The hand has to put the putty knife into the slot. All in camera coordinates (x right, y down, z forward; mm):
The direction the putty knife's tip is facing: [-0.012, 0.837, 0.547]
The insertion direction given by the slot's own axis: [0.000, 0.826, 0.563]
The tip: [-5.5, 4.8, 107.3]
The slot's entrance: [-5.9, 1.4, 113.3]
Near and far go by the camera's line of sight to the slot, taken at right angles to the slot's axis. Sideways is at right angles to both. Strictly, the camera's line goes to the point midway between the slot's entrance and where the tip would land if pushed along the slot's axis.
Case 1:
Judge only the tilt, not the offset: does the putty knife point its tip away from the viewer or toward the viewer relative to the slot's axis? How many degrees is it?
1 degree toward
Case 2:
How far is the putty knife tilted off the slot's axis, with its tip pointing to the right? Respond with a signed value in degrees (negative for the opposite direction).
-1
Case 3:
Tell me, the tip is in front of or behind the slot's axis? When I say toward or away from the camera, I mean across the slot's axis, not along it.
in front
